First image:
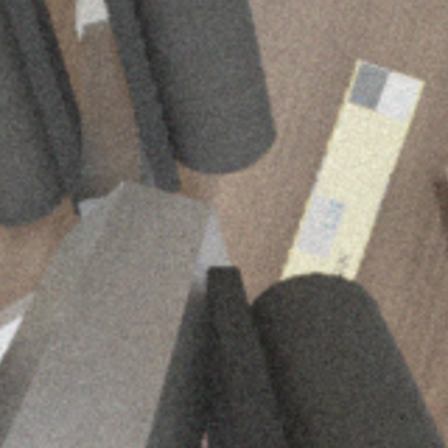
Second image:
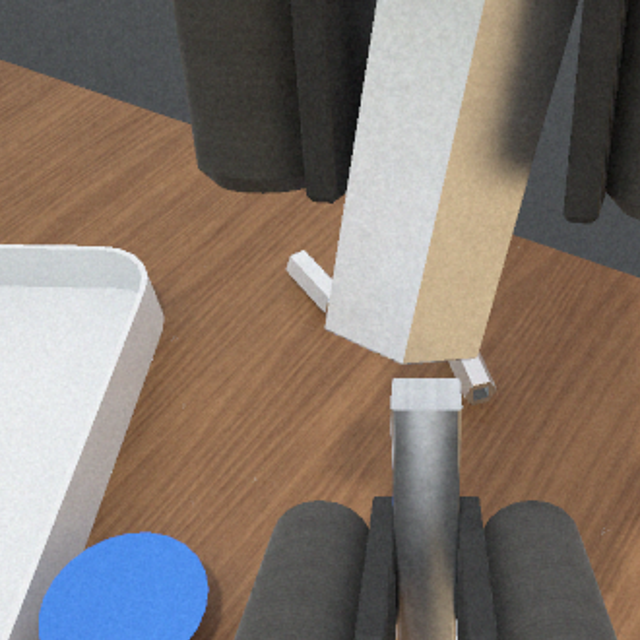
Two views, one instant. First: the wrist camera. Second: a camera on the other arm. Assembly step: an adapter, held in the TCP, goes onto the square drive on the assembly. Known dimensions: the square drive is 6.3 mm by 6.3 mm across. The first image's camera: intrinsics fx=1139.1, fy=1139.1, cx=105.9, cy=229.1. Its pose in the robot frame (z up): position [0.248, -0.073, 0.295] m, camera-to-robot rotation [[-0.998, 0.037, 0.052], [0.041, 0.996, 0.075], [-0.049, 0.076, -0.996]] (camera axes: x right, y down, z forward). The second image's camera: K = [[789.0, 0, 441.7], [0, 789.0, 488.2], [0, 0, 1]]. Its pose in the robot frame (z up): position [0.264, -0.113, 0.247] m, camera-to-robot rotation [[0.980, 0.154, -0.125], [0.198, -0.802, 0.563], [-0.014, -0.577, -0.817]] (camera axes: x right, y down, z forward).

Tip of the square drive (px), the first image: (121, 225)
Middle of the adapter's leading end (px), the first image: (150, 257)
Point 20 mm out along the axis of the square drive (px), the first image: (128, 339)
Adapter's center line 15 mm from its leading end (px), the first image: (116, 352)
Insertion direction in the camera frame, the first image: [-0.01, -0.42, 0.91]
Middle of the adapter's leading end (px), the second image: (401, 327)
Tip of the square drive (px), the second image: (426, 393)
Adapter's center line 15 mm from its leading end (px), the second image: (440, 150)
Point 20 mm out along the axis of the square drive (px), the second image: (426, 160)
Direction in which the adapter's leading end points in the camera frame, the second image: [-0.23, 0.80, 0.56]
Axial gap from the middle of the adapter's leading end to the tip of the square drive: 6.0 mm
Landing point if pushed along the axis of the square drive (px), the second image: (402, 389)
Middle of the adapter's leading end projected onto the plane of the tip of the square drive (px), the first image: (147, 227)

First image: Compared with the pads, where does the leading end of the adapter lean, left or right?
Right

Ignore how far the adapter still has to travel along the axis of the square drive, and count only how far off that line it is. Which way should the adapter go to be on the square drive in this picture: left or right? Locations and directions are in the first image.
left

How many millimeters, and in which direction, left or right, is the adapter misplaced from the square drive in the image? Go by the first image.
2.3 mm, right

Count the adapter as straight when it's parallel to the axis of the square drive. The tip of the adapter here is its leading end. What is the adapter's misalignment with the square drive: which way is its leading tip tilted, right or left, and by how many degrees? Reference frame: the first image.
Right, 13 degrees

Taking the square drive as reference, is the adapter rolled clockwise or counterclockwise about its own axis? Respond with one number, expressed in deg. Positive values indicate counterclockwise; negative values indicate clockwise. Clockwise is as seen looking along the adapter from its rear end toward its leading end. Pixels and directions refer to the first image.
2

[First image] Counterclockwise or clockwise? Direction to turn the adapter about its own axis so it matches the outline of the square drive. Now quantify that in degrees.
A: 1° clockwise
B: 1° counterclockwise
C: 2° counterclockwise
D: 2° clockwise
D

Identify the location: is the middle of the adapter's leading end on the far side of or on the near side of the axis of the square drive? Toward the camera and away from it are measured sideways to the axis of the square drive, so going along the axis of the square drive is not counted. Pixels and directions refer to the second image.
Far side

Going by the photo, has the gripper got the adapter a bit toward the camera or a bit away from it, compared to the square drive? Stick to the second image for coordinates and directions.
A bit away from the camera, 0.8 mm.

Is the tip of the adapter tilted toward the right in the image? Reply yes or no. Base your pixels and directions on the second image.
no
